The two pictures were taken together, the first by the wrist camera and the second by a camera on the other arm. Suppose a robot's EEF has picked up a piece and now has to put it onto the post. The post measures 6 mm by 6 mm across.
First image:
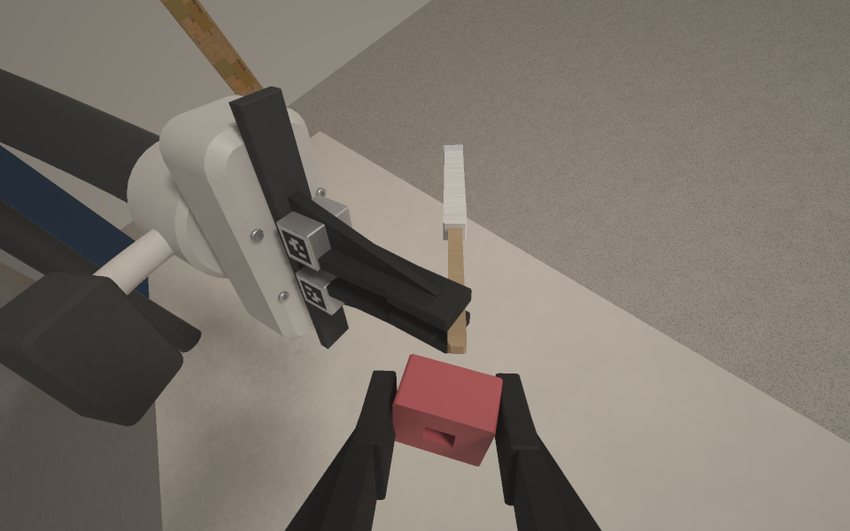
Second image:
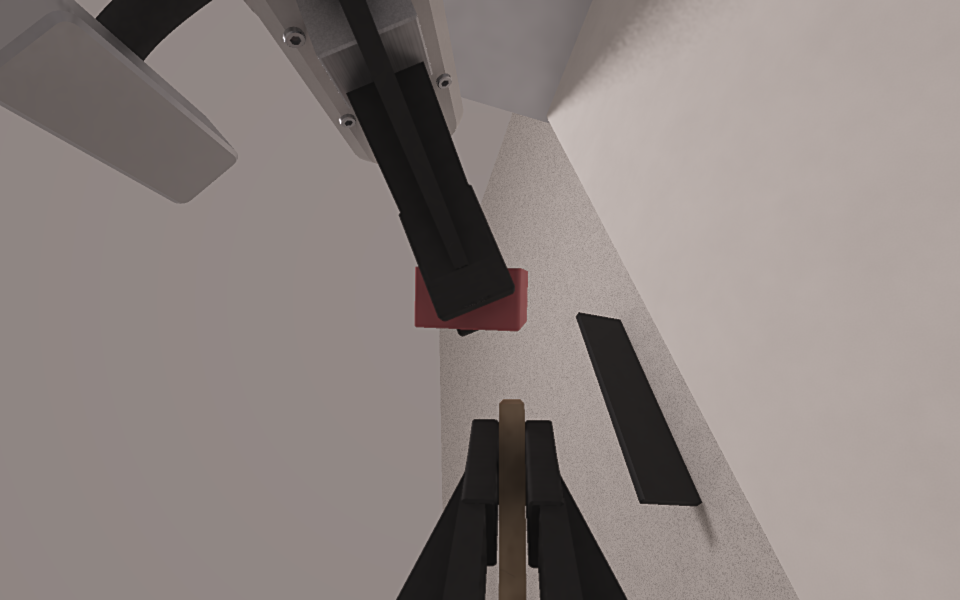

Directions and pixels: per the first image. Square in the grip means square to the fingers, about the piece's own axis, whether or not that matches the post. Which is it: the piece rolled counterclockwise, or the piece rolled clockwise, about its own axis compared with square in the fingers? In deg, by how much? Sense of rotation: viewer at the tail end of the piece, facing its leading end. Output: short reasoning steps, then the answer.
Across its leading end, its midline runs from [408, 375] to [494, 399]
Square in the fingers, that would run from [408, 377] to [495, 397]
So it's rolled about 5° clockwise
=> Clockwise, 5 degrees
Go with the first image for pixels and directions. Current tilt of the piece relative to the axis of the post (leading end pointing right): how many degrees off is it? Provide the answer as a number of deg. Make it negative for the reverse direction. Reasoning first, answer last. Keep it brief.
Leading end at [450, 387]
10 mm back along its center line: [442, 422]
If it were straight, that would be at [451, 423]
The difference has a component of 8.8 px left
At about 3.97 px/mm, that's 8.8 / 3.97 = 2.2 mm
Its tail end leans asin(2.2 / 10) = 13° that way, so its leading end points right
=> 13
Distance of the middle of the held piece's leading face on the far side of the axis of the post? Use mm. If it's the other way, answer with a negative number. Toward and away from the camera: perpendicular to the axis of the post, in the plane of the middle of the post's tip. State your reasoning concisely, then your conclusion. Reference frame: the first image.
The first image: leading end at [450, 387], post at [457, 350]
The second image: leading end at [475, 324], post at [511, 399]
Let g be the gap along the axis, d the offset away from the first image's camera, and s the offset to the right in the first image
s ≈ -1.9 mm
In the first image it looks 9.8 mm out along the axis: 0.83 g + 0.56 d + 0.01 s = 9.8
In the second image it looks -9.0 mm across the axis (right is positive): 1.0 d - 0.02 s = -9.0
Solving: g = 17.9 mm, d = -9.0 mm
=> -9.0
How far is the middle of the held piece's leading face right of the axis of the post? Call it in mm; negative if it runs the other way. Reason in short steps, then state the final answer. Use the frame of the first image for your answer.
Leading end at [450, 387], post at [457, 350]
Gap along the axis ≈ 18.0 mm
Pushed straight on, it lands at [450, 333]
Its miss has a component of 6.2 px left
Scale that way ≈ 3.2 px/mm
Offset = 6.2 / 3.2 = 1.9 mm
=> -1.9
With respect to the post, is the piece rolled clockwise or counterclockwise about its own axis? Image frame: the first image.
Clockwise
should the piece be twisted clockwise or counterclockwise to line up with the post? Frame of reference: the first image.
counterclockwise
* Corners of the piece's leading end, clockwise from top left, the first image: [409, 352], [503, 378], [486, 417], [407, 394]
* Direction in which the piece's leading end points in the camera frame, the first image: [0.26, -0.69, 0.68]
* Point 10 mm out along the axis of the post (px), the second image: [511, 357]
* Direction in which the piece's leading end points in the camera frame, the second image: [-0.02, 1.00, 0.04]
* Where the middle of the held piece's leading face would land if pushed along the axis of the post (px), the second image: [474, 399]
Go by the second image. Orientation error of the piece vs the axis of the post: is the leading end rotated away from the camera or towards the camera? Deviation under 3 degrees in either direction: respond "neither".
Away
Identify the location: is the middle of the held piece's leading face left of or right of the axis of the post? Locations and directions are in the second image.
Left
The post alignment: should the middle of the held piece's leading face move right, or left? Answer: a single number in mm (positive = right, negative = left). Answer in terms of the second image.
9.0
